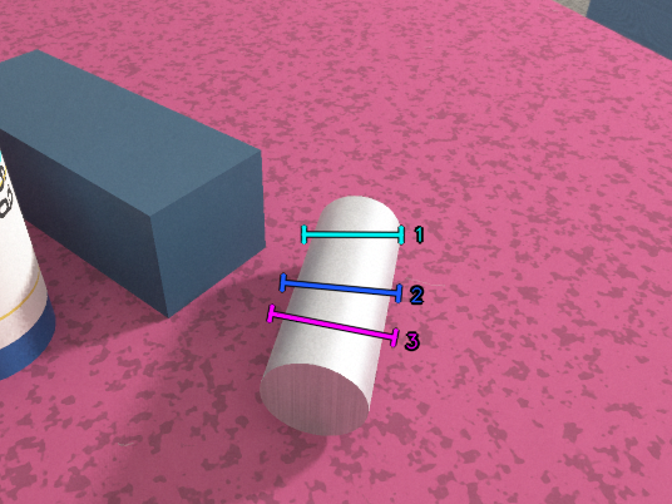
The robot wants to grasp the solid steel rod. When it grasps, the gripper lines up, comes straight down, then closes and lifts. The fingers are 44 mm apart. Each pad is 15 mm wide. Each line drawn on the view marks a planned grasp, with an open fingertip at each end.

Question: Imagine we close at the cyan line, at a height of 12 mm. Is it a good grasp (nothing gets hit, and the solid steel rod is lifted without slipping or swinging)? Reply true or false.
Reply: false
